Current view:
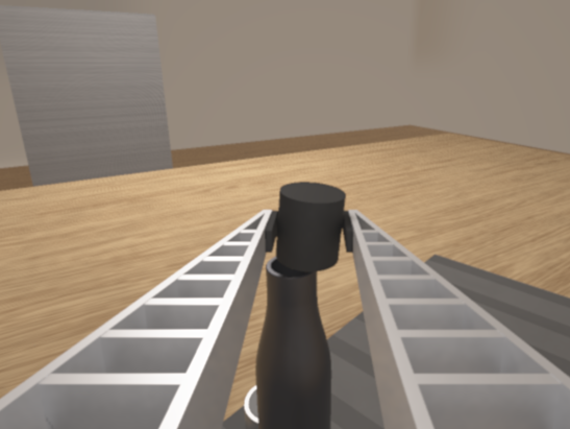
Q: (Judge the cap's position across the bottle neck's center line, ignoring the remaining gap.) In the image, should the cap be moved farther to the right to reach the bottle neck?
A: No
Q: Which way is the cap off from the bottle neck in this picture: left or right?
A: right
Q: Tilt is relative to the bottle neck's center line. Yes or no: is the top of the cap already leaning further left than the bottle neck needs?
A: no
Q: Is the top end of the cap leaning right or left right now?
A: Right
